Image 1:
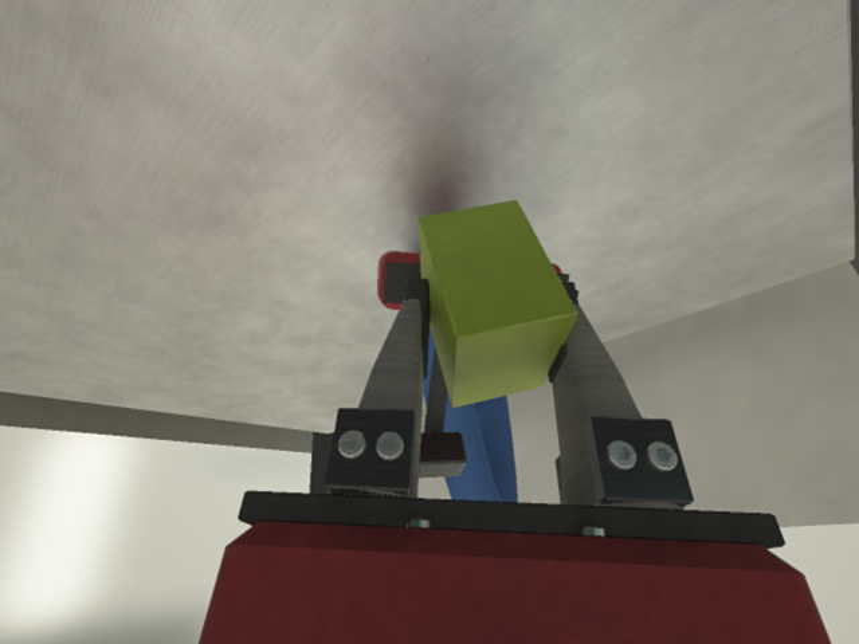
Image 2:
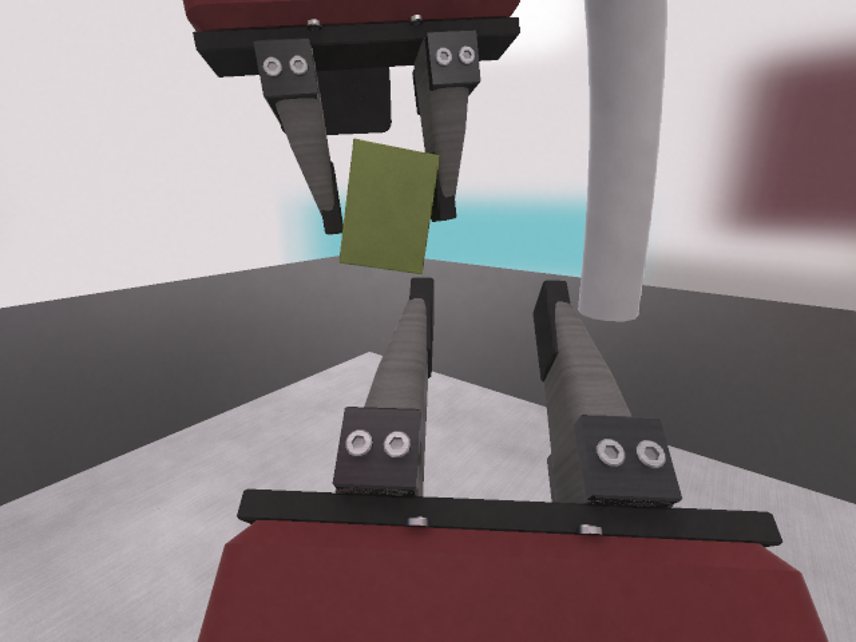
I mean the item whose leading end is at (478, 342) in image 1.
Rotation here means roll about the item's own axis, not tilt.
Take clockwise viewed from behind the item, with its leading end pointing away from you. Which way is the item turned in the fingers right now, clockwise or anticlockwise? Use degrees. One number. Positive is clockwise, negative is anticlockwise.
-15.8
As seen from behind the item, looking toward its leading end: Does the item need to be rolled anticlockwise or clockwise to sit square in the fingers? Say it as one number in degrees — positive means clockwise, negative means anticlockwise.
15.8
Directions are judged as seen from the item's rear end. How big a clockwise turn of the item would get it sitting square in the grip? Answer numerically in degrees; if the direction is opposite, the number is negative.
15.8
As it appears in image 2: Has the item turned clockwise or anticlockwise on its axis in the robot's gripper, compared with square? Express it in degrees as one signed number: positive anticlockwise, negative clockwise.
-15.8
